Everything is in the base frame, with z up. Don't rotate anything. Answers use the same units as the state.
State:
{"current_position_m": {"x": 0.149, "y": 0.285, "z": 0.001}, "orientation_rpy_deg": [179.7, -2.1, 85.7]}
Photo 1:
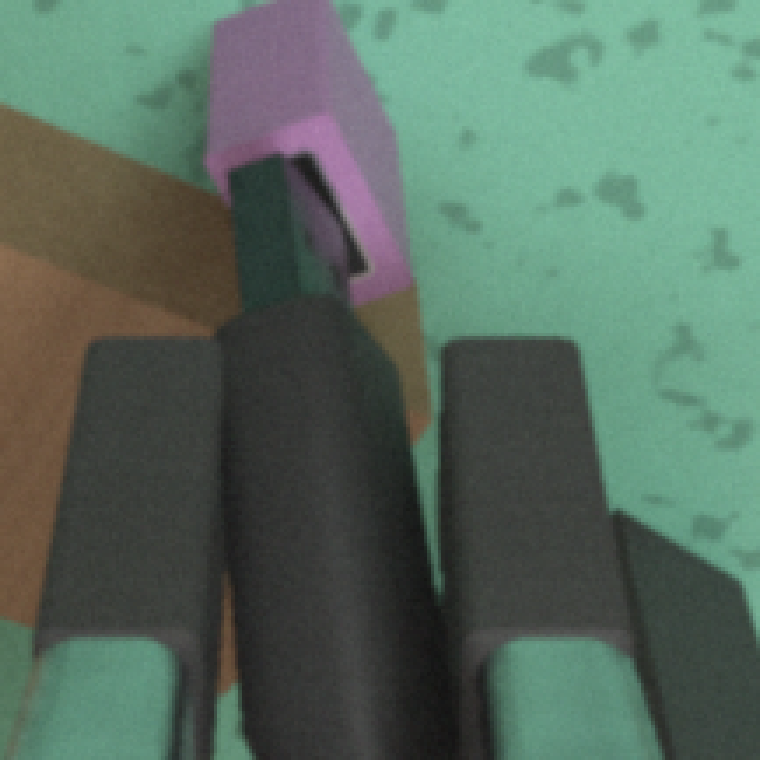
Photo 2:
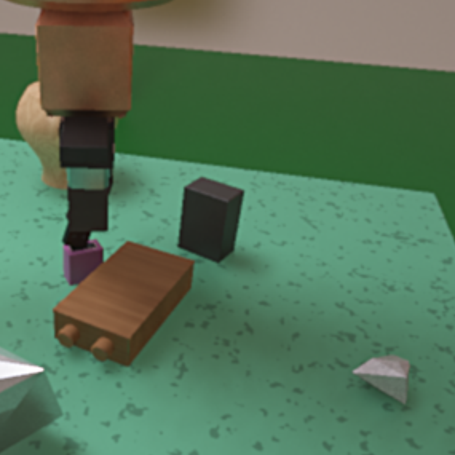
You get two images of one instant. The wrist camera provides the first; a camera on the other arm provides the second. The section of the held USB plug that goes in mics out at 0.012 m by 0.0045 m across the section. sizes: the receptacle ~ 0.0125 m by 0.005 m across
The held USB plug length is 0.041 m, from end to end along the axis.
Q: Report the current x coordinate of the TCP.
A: 0.149
